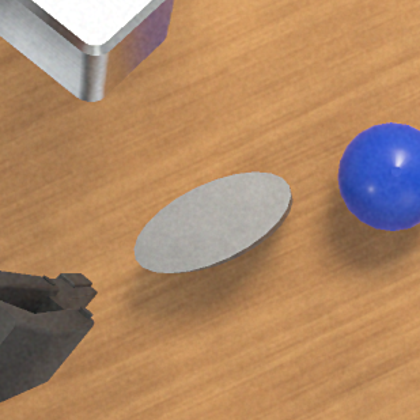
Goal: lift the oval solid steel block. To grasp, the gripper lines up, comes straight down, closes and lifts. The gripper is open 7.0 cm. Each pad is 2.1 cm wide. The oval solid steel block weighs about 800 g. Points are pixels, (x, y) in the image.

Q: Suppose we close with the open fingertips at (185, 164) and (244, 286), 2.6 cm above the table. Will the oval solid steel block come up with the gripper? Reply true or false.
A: true
